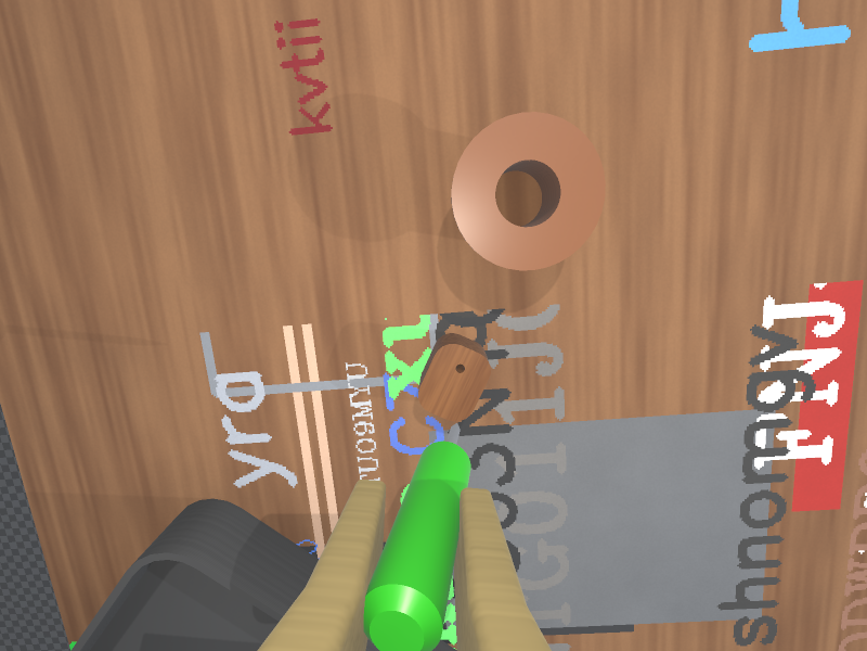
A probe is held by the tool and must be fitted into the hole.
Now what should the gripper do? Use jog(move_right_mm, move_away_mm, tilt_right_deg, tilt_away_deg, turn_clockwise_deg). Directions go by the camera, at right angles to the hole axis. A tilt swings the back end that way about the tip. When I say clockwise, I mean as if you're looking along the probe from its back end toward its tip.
jog(2.6, -6.3, 8, 1, 0)
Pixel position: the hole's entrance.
[460, 368]
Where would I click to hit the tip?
[456, 423]
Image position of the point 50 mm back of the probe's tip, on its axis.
[419, 554]
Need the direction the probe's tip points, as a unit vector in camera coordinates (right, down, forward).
[0.18, -0.20, 0.96]
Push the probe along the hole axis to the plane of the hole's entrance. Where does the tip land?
[454, 388]
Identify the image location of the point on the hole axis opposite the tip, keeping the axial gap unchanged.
[464, 400]
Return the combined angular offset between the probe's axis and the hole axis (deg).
8.5 degrees
